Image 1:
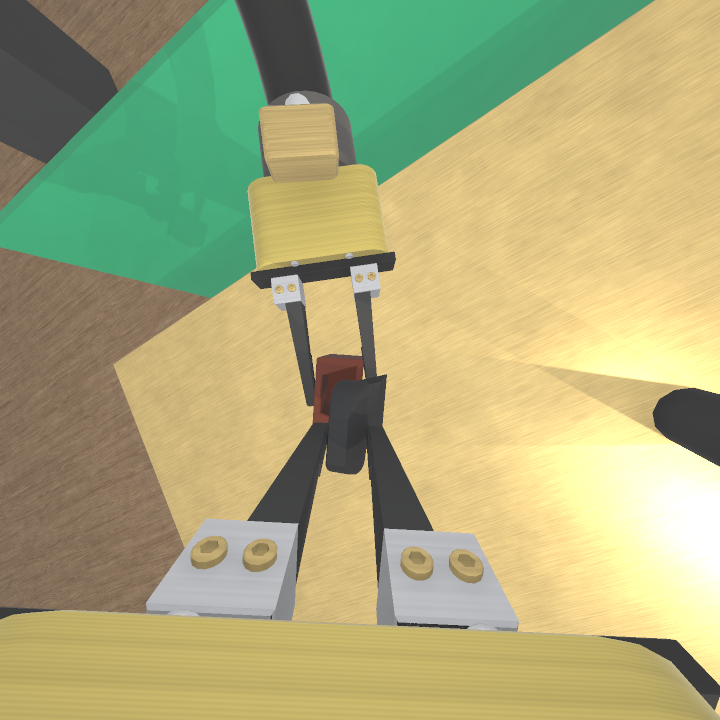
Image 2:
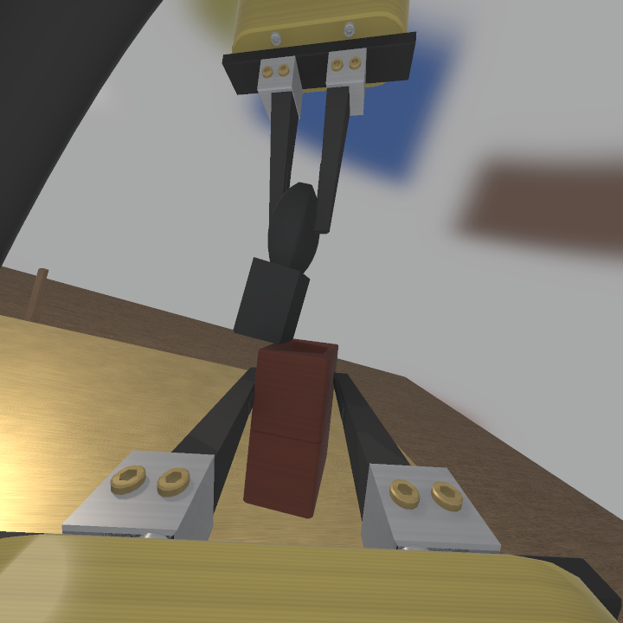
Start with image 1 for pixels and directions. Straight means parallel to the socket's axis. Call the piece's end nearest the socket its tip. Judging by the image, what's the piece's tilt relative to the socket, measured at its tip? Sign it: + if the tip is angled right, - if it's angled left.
10°
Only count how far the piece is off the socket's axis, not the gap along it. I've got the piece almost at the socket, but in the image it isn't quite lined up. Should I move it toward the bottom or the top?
top
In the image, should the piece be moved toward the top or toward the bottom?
Top
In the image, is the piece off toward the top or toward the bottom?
Bottom
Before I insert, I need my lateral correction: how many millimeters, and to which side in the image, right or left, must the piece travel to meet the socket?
18 mm, left
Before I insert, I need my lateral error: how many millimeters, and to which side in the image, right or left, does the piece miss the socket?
18 mm, right
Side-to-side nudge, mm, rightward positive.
-18 mm
